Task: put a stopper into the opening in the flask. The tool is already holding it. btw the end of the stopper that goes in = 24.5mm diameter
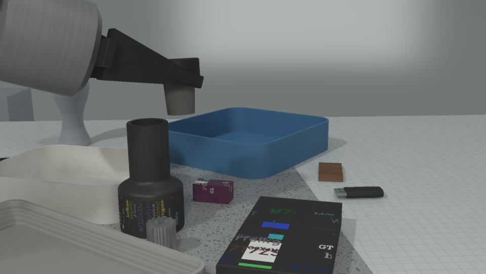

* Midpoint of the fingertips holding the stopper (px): (188, 81)
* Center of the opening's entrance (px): (147, 122)
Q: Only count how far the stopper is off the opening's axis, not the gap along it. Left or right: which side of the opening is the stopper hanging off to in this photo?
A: right
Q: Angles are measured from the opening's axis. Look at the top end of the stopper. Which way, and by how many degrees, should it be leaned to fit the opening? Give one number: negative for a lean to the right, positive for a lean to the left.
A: -2°
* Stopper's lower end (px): (181, 113)
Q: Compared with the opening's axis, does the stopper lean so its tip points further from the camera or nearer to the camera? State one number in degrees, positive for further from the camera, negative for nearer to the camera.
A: -4
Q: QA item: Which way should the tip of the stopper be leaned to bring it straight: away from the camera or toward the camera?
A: The tip should be leaned 4° away from the camera.
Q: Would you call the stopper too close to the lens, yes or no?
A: No
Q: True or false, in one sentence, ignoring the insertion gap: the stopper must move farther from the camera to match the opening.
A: False, it must not move farther from the camera.
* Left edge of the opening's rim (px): (130, 122)
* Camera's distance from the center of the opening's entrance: 40.1 cm
